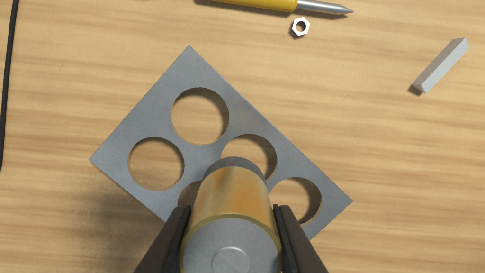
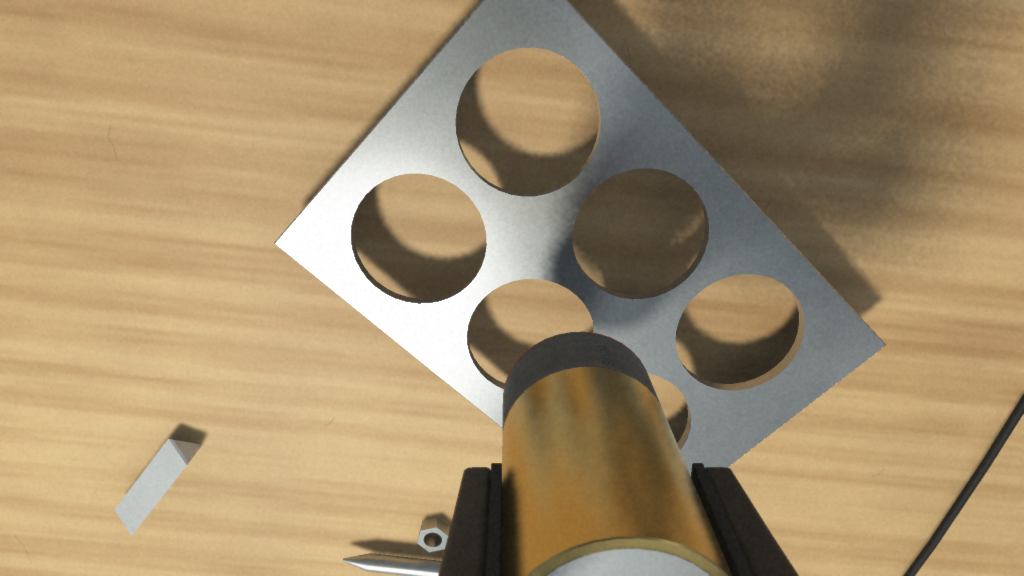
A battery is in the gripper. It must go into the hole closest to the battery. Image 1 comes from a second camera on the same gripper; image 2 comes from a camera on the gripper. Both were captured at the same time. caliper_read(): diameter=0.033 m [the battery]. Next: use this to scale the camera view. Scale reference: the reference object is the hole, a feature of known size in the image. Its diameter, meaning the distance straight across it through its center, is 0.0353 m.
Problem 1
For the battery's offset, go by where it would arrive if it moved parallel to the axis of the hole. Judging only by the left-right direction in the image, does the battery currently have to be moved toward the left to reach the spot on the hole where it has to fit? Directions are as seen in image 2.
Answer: Yes

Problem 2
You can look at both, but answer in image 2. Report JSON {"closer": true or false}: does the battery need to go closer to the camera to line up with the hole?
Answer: {"closer": false}
